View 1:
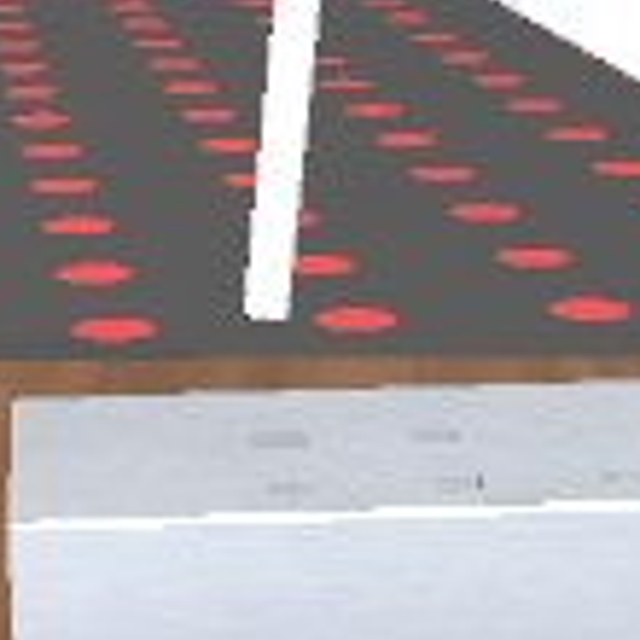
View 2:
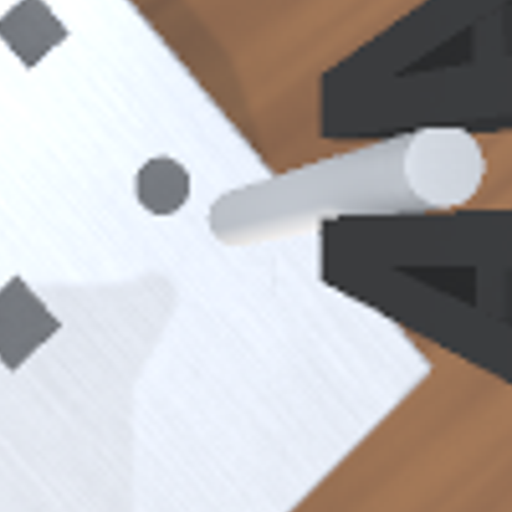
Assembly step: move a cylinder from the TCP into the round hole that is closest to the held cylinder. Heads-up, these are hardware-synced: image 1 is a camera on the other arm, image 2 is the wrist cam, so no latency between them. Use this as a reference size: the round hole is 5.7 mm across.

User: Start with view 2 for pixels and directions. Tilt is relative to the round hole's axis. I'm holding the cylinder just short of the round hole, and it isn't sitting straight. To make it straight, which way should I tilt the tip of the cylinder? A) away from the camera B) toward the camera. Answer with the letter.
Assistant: B
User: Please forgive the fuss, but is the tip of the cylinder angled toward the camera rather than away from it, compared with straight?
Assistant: No
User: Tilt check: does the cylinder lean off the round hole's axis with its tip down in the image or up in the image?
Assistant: down
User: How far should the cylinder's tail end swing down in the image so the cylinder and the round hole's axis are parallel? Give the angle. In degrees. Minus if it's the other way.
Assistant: +2
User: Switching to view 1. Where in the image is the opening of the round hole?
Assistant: [292, 488]
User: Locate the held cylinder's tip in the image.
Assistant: [265, 315]
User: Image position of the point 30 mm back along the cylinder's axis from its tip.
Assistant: [292, 52]
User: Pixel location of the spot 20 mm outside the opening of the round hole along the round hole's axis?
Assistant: [291, 323]
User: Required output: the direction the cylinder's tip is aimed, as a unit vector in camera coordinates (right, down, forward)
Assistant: [-0.11, 0.96, 0.24]
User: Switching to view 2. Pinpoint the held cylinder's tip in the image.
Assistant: [235, 218]
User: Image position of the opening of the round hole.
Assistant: [162, 185]
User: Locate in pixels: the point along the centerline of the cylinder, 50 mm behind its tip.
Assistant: [394, 178]
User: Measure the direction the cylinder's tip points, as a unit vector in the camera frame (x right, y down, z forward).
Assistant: [-0.17, 0.04, 0.99]
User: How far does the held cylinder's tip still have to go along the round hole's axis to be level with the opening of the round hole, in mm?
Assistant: 20.4 mm
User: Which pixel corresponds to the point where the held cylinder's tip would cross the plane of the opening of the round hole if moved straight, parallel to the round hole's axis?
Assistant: [162, 224]
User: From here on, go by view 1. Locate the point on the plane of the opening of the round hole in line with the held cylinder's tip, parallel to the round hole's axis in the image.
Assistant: [267, 482]
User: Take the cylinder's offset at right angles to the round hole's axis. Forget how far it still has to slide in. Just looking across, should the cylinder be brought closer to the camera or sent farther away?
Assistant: closer
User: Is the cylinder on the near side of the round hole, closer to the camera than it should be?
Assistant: No
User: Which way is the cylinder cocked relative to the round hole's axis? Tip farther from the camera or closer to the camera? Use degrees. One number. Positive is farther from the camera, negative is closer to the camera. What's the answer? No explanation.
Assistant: -6
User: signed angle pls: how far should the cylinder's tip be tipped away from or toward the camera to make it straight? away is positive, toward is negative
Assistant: +6°
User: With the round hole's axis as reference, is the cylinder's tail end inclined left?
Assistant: no
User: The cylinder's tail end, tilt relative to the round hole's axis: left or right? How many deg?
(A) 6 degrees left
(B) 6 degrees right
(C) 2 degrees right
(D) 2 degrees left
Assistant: B
